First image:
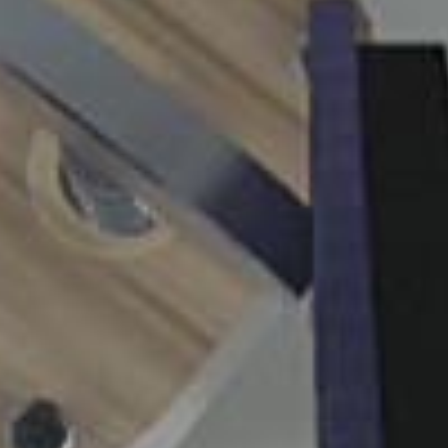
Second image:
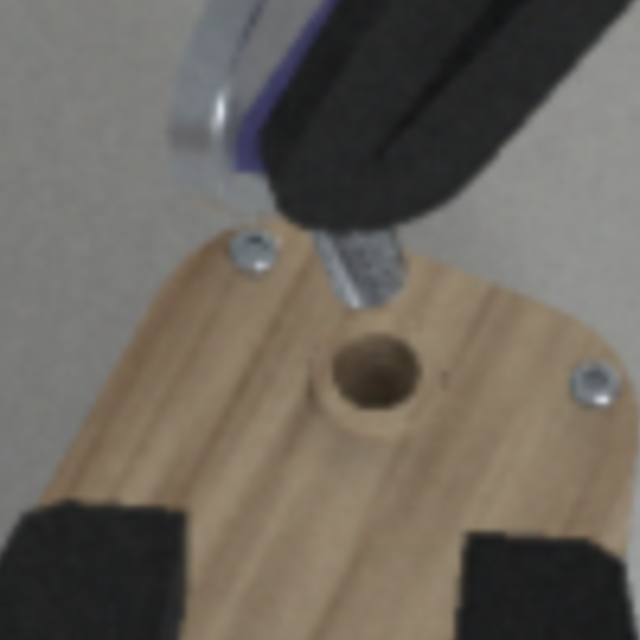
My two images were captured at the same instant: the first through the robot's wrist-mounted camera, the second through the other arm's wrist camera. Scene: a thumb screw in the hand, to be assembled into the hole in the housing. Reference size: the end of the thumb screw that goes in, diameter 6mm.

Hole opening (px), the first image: [114, 170]
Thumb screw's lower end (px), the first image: [128, 186]
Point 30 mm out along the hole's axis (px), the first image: [83, 216]
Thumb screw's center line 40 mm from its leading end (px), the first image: [106, 95]
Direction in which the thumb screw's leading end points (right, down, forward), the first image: [-0.03, 0.20, 0.98]
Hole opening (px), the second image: [376, 371]
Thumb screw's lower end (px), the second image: [370, 276]
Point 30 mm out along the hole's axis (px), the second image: [373, 164]
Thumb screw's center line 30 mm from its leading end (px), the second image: [284, 62]
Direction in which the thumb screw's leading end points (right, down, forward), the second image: [0.13, 0.49, 0.86]
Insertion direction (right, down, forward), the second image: [-0.05, 0.51, 0.86]
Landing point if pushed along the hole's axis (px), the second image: [372, 355]
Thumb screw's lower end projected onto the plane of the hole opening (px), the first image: [137, 170]
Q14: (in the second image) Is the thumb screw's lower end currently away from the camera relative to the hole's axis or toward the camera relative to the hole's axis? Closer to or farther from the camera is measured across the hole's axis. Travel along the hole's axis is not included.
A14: Away
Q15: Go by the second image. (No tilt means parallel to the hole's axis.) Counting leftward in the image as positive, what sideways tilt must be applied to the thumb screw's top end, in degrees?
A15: -11°
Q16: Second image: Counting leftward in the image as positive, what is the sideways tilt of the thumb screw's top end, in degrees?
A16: 11°
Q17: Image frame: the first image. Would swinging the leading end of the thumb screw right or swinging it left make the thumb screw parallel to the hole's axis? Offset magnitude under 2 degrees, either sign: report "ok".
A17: ok
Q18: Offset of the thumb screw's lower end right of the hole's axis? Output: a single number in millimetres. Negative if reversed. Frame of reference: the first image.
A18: 1
